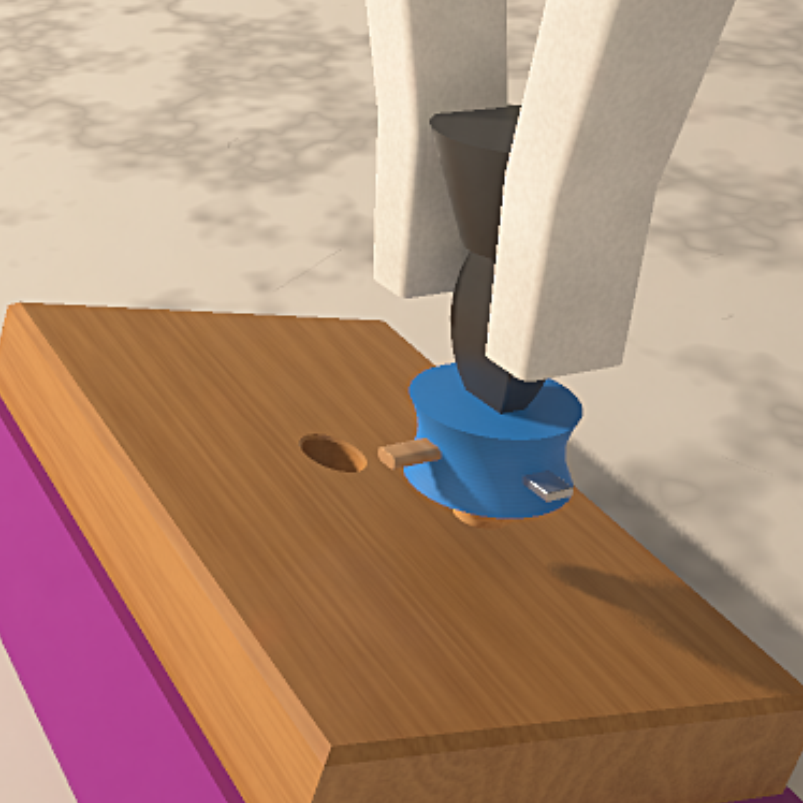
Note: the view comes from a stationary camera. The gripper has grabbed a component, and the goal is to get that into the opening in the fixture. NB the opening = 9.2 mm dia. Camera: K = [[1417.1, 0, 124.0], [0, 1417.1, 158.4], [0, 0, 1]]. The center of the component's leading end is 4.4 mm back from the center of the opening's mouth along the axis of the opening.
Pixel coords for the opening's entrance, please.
(333, 452)

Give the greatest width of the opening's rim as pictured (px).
65 px

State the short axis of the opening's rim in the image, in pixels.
28 px

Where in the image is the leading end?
(482, 513)

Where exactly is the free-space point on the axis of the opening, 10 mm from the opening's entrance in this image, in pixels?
(353, 392)

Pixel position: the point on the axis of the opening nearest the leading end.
(341, 426)

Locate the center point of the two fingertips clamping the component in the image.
(489, 317)

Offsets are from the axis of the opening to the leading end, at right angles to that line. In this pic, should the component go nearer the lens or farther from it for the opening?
Farther

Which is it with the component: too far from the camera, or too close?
Too close to the camera, 10 mm.

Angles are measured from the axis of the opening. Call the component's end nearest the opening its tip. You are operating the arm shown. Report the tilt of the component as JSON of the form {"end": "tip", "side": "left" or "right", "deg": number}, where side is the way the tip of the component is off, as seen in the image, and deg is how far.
{"end": "tip", "side": "right", "deg": 12}

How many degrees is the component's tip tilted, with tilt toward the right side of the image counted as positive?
12°

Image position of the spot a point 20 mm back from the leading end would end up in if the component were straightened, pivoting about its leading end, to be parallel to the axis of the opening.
(531, 382)

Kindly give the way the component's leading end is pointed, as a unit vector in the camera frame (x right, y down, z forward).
[-0.02, 0.95, 0.30]

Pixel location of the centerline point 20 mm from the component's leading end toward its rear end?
(497, 377)

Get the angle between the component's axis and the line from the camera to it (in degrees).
60°

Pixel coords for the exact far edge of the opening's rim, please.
(339, 440)

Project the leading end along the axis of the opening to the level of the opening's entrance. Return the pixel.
(472, 541)

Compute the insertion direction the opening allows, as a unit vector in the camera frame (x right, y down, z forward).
[-0.24, 0.92, 0.29]

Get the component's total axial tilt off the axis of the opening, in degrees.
13°
